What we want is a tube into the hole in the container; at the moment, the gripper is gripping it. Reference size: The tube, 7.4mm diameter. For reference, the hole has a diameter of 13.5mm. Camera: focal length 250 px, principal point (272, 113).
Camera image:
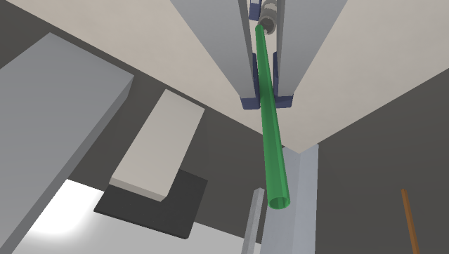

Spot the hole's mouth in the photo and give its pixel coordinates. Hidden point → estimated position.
(266, 25)
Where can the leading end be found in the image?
(259, 28)
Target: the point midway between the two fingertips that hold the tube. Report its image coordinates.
(266, 97)
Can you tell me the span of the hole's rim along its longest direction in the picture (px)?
15 px
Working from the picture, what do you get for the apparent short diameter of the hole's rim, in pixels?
15 px
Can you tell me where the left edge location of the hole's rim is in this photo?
(259, 25)
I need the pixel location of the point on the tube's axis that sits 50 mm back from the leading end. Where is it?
(262, 52)
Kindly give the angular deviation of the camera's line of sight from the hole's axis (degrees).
14 deg
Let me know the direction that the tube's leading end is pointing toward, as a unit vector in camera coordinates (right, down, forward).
[-0.08, -0.60, 0.79]
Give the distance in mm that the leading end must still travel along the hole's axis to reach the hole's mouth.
Hard to tell from nearly end-on: roughly 2 to 27 mm. A look from the side would help.
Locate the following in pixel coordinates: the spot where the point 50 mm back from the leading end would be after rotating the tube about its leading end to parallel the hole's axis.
(252, 46)
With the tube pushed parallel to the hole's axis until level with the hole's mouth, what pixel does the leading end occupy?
(260, 25)
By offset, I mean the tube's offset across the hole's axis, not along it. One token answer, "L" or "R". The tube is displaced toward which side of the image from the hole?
L
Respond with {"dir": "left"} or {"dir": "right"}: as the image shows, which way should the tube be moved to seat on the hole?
{"dir": "right"}
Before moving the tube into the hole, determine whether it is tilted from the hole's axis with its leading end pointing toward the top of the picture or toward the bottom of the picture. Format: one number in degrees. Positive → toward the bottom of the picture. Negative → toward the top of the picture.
-5
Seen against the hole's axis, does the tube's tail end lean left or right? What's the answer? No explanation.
Right
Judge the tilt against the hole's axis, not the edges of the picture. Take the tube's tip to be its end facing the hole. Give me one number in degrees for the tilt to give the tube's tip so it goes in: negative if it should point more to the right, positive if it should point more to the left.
-7°
